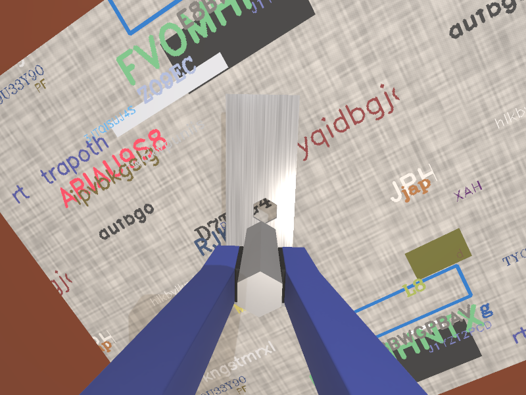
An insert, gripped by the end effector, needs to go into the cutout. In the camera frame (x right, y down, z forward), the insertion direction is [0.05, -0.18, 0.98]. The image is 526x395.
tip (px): (261,236)
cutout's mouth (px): (264,211)
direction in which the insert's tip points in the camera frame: [0.00, -0.22, 0.98]
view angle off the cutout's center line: 15°
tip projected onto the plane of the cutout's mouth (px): (264,211)
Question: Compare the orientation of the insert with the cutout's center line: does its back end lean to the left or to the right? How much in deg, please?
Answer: right, 3°
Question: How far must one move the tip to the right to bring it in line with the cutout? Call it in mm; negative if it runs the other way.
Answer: 0
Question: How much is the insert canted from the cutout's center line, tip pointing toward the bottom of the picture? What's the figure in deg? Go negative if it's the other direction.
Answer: -2
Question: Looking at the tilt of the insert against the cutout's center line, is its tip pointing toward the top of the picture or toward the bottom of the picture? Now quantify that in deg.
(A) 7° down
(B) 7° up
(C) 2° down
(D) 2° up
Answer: D
